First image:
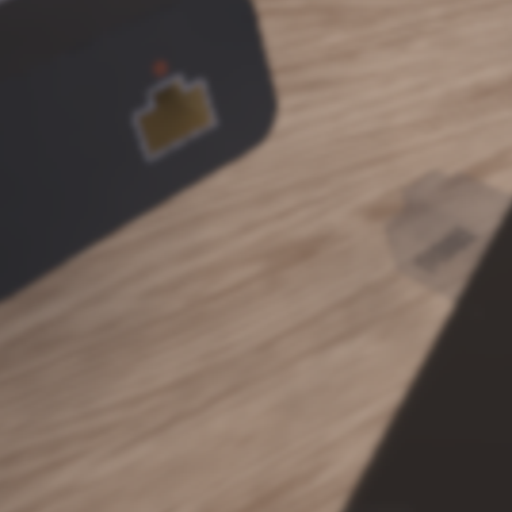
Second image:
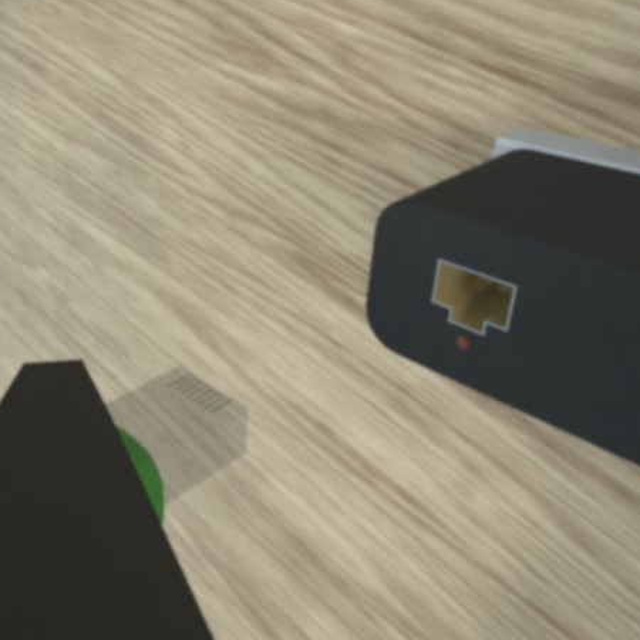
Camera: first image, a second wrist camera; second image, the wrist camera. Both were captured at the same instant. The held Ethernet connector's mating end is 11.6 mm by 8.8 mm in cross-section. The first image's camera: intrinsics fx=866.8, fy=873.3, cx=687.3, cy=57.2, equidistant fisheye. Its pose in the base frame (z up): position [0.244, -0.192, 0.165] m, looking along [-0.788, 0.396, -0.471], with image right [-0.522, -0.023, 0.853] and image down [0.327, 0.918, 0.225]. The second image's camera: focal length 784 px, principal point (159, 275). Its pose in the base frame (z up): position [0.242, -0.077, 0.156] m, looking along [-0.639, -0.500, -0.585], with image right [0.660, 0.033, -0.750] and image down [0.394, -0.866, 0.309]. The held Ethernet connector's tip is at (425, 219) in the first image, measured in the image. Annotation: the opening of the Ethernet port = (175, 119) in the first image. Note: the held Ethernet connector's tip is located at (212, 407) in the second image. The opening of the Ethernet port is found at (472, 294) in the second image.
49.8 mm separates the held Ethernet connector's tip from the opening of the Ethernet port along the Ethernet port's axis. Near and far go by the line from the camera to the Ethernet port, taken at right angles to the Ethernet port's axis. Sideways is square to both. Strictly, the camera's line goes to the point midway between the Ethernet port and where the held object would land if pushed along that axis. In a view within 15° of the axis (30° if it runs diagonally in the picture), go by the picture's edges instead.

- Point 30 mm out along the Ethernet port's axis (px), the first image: (283, 187)
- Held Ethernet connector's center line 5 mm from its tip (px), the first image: (457, 234)
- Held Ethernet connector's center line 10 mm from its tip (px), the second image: (150, 443)
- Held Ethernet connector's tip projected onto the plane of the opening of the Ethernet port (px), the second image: (436, 279)
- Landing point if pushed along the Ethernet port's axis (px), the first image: (208, 102)
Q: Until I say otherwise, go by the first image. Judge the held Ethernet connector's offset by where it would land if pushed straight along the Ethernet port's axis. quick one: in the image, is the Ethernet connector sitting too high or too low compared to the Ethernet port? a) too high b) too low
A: a
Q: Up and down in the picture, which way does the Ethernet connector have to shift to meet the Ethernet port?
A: Down
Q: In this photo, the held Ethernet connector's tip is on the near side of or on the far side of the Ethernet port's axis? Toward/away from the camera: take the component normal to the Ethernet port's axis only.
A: Far side
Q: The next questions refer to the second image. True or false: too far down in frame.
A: False
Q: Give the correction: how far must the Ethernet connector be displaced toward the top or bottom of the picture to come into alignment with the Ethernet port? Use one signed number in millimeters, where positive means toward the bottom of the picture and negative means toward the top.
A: +5 mm
